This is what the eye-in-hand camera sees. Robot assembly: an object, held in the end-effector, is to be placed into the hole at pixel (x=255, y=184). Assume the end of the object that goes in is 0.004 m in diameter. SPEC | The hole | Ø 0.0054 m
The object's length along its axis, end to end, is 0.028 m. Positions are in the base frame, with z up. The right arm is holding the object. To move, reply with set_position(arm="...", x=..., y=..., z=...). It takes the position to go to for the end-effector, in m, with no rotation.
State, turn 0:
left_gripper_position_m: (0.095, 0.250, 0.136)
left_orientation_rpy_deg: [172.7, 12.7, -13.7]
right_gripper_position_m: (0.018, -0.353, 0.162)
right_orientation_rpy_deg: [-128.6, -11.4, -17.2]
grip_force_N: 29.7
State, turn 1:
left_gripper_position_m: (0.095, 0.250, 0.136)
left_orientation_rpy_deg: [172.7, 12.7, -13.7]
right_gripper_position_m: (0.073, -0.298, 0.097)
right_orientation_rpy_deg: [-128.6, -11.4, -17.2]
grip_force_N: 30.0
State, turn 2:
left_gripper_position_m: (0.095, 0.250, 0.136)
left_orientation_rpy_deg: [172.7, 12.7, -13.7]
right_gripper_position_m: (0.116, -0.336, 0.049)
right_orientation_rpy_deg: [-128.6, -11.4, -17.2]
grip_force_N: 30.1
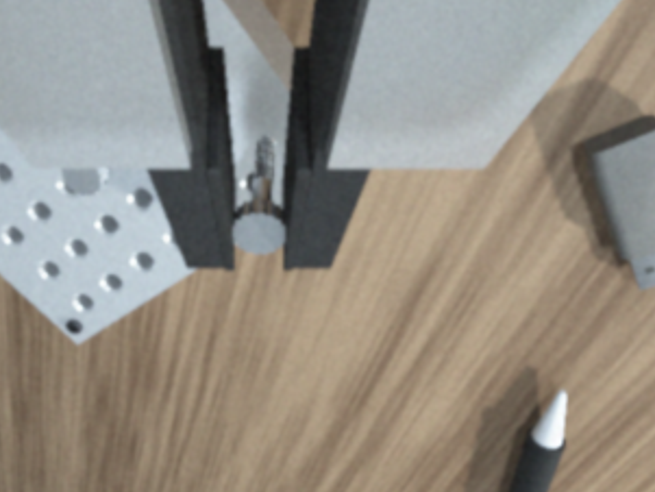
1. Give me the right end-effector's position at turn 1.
(0.073, -0.298, 0.097)
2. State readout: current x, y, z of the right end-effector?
(0.116, -0.336, 0.049)
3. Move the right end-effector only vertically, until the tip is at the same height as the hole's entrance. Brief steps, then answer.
Now at (0.116, -0.336, 0.049)
Move by (0.000, 0.000, -0.007)
x: 0.116 + 0.000 = 0.116
y: -0.336 + 0.000 = -0.336
z: 0.049 - 0.007 = 0.042
=> set_position(arm="right", x=0.116, y=-0.336, z=0.042)
